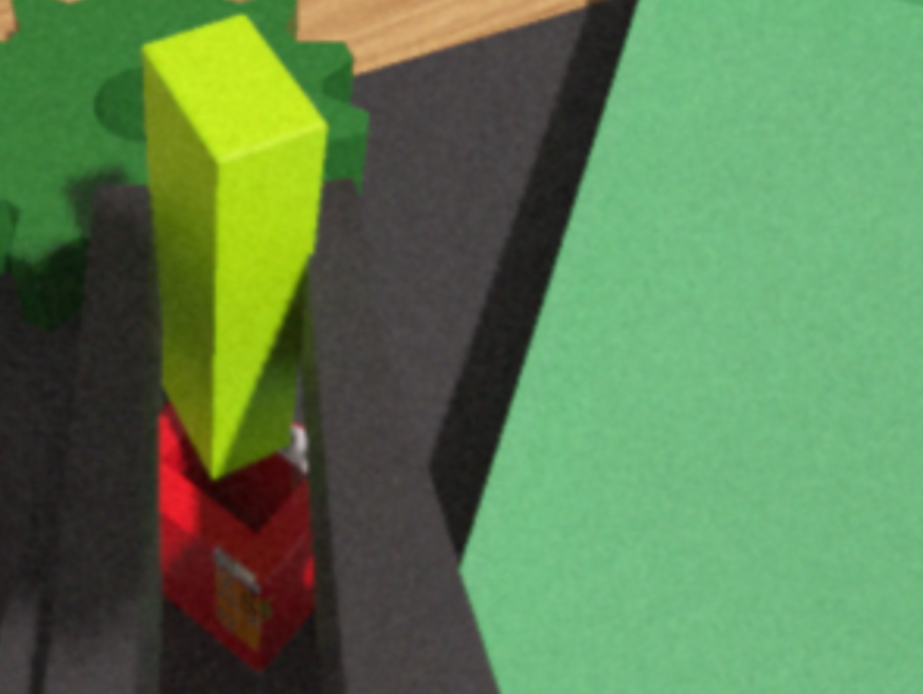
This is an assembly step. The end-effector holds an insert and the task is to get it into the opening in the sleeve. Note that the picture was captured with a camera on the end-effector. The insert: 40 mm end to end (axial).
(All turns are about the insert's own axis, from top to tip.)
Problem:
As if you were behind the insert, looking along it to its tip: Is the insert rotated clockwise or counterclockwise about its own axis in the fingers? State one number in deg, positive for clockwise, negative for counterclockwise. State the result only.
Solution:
-24.9
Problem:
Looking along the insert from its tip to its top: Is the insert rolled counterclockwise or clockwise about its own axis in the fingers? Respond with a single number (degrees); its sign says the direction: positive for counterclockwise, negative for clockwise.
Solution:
-24.9
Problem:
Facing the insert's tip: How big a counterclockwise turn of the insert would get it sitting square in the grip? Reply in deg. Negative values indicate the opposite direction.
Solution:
24.9
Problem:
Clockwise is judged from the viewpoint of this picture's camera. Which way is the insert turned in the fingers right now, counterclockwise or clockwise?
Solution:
counterclockwise
